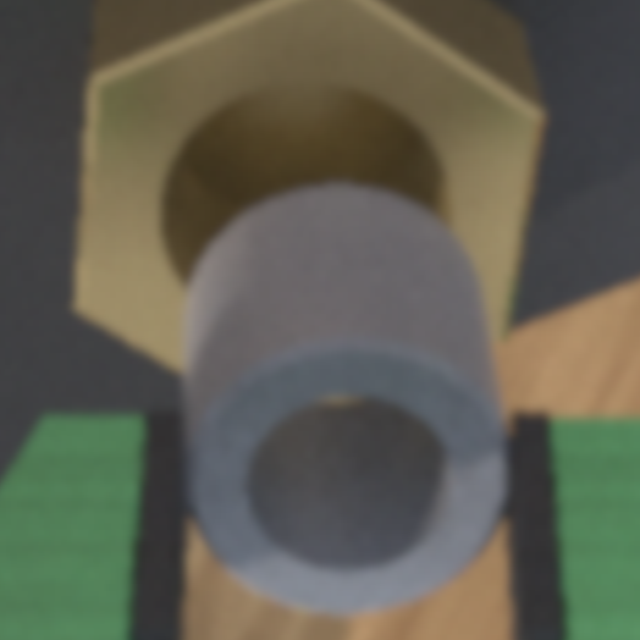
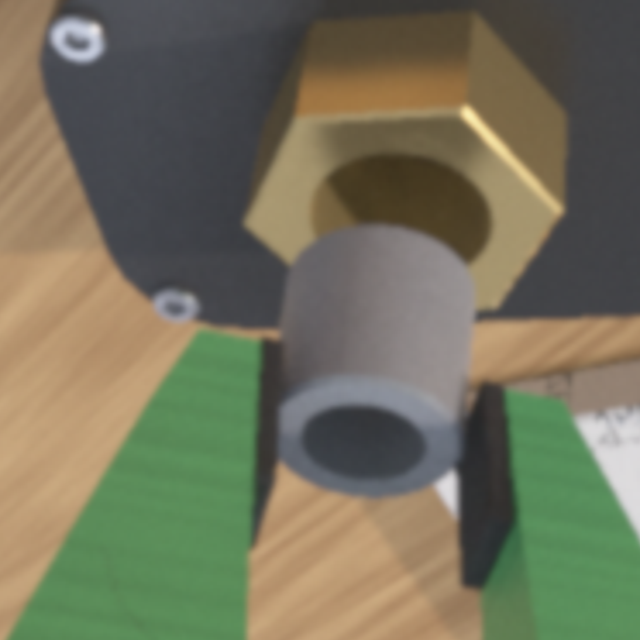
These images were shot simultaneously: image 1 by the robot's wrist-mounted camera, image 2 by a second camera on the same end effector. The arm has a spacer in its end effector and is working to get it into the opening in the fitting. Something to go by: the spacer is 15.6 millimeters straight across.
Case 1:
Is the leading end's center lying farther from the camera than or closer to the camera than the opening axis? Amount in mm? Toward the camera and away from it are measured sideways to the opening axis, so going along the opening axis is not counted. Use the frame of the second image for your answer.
1 mm closer
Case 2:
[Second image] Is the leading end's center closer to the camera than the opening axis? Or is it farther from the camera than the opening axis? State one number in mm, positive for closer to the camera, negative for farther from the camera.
1
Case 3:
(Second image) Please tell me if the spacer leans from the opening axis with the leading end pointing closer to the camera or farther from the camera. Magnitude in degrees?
0°
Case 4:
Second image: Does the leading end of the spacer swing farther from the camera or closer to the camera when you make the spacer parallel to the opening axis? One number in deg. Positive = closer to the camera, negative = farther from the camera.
0
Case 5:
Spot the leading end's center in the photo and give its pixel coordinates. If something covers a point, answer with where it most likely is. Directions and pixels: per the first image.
(335, 321)
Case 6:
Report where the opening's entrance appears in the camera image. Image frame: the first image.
(305, 217)
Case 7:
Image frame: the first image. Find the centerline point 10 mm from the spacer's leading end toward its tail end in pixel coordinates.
(344, 421)
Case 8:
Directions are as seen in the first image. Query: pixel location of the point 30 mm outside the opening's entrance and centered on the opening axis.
(329, 521)
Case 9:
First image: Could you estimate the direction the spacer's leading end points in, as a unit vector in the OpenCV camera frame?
[-0.05, -0.57, 0.82]
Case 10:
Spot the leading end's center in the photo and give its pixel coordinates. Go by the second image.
(381, 291)
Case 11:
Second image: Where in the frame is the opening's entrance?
(400, 220)
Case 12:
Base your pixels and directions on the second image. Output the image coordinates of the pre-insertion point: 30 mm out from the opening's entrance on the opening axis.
(368, 504)
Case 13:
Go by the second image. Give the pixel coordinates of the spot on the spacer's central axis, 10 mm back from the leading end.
(370, 385)
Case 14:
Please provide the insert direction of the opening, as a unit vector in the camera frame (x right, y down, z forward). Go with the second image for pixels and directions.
[0.09, -0.80, 0.59]
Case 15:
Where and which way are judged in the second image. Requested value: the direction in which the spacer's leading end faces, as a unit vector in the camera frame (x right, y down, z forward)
[0.09, -0.80, 0.59]
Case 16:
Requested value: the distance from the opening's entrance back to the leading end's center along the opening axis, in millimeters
10
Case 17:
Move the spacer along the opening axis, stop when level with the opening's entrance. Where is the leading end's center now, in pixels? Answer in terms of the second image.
(390, 208)
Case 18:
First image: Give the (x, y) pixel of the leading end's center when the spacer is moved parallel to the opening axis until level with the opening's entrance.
(327, 235)
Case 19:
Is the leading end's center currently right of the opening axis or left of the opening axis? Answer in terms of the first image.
Right
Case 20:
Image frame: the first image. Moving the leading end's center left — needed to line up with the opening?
Yes
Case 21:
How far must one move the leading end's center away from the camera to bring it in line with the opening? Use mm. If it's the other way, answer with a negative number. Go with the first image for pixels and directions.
-1
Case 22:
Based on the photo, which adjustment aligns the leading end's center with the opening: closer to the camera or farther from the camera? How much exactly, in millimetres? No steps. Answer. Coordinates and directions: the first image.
1 mm closer
